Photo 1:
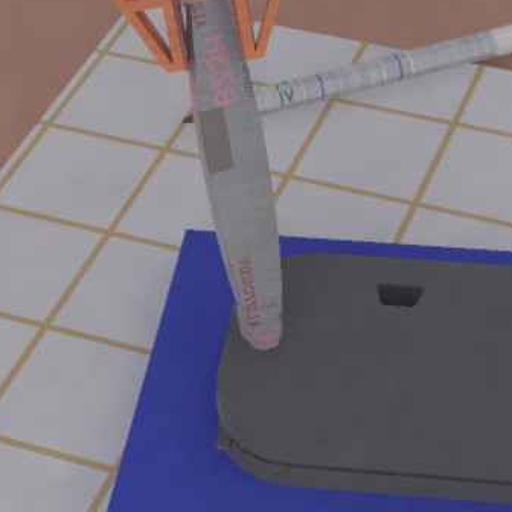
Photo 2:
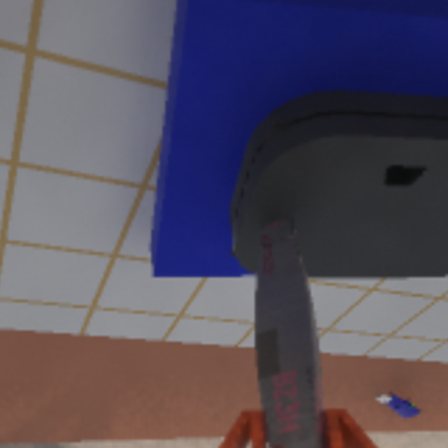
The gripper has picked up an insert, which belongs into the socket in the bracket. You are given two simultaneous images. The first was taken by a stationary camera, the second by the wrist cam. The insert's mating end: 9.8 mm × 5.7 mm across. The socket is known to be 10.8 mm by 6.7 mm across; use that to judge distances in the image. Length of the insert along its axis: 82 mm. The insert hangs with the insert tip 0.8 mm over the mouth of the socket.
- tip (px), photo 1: (267, 345)
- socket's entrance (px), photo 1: (399, 295)
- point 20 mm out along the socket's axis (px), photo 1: (399, 230)
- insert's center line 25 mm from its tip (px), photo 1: (249, 242)
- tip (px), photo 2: (278, 226)
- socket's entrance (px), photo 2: (402, 176)
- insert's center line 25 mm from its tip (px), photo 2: (282, 284)
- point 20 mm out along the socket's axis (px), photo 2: (419, 244)
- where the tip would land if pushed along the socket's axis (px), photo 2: (277, 223)
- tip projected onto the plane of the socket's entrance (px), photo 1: (267, 348)
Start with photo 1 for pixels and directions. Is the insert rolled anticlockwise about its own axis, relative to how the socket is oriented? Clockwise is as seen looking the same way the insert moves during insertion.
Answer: yes
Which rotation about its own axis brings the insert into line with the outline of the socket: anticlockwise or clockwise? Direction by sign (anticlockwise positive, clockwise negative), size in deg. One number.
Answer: -31
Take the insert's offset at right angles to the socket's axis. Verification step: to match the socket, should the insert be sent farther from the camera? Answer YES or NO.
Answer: YES
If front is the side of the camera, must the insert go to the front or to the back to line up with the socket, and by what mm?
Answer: To the back, 16 mm.
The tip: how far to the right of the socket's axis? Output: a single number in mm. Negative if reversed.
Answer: -30
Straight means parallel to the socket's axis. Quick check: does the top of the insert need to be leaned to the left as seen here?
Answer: No.
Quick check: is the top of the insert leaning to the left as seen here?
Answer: Yes.
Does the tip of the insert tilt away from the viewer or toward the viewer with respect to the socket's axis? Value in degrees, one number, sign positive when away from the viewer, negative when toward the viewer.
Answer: -21
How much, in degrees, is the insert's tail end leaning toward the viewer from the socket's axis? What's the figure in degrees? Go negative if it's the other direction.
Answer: -21
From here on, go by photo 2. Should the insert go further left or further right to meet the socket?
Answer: right
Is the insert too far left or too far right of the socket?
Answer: left
